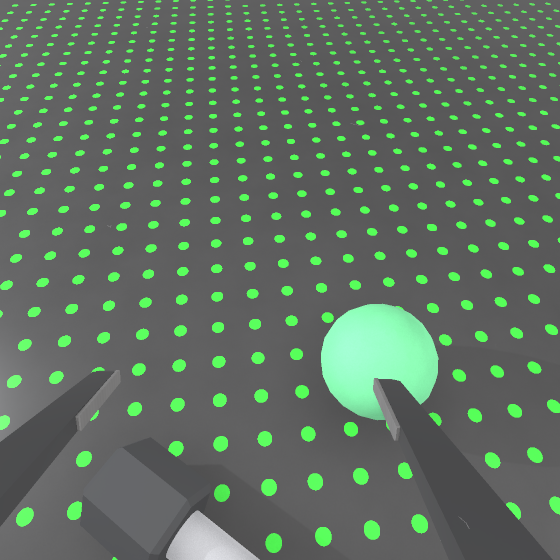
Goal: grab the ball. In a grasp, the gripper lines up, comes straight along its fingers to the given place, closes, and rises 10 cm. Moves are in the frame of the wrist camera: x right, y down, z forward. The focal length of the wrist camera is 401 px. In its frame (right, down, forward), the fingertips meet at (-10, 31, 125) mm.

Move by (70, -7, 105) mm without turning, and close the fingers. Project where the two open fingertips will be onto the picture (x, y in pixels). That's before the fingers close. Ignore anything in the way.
(315, 319) and (453, 323)

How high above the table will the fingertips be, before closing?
61 mm

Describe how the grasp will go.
It slips out of the fingers as they lift.
